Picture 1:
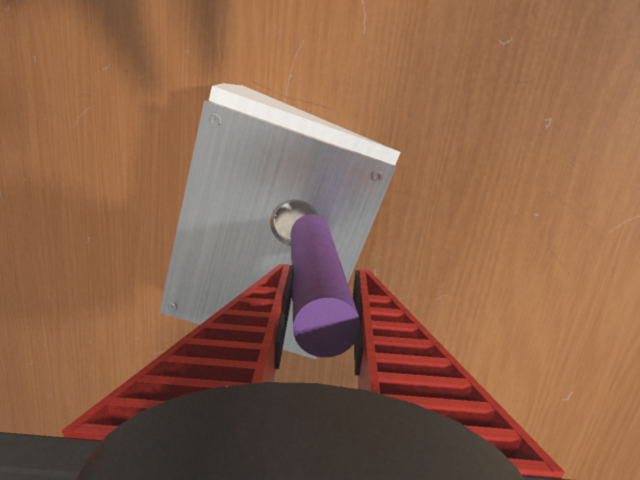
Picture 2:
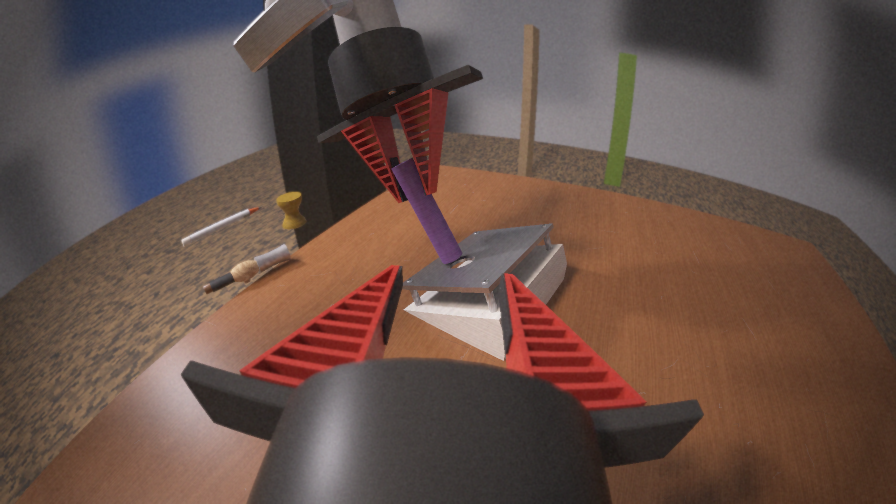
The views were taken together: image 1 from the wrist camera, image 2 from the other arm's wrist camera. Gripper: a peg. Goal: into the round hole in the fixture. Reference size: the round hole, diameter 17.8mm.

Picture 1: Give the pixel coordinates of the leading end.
(310, 233)
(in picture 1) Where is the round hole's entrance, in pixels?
(295, 223)
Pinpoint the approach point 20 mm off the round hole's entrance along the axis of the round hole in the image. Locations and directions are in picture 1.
(289, 243)
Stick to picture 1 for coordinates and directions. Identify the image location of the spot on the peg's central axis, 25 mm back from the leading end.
(314, 255)
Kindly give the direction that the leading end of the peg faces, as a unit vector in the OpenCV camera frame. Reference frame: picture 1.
[-0.07, -0.31, 0.95]
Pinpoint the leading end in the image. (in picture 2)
(452, 257)
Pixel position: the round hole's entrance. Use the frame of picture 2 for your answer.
(460, 261)
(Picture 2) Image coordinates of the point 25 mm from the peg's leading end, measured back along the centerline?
(436, 227)
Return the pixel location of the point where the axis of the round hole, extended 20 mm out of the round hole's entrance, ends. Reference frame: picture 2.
(451, 235)
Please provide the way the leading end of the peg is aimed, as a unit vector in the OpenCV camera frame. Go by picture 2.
[0.45, 0.84, 0.31]
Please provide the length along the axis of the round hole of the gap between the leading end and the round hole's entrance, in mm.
3.2
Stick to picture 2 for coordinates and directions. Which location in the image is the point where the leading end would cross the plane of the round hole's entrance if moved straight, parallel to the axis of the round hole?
(453, 261)
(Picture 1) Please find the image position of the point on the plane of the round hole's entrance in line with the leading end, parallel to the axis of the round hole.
(310, 230)
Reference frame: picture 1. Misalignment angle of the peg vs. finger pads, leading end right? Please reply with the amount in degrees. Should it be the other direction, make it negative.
-6
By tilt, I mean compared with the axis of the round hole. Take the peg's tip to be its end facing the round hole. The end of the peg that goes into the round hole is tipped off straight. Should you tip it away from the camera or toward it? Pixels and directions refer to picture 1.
toward
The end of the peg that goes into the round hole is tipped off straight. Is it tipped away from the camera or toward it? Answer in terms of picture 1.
away
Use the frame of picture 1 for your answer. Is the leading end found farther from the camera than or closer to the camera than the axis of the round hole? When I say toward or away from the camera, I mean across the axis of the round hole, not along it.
Farther
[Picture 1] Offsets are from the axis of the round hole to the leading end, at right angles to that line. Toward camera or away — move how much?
1.5 mm toward the camera.
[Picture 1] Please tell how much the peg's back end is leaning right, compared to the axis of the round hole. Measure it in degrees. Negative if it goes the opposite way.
+5
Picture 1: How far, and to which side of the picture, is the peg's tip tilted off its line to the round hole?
5° to the left
